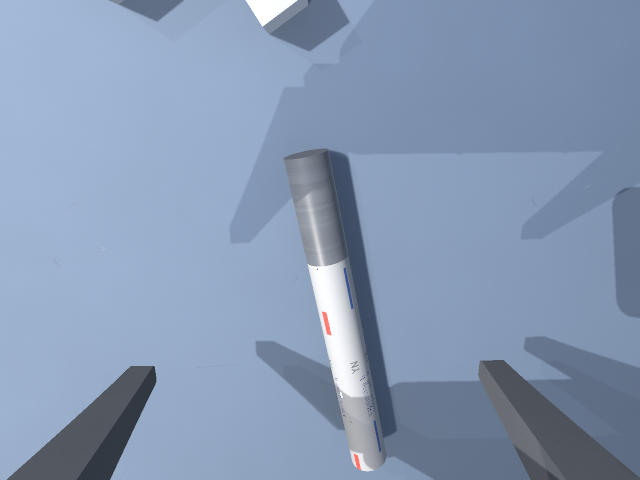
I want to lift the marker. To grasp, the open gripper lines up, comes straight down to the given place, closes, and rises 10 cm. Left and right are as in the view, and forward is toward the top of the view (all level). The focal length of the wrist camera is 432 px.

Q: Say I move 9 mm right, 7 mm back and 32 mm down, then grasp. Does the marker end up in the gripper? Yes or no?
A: No

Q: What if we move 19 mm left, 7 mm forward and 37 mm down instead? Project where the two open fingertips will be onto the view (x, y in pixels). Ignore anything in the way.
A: (136, 299) and (398, 295)
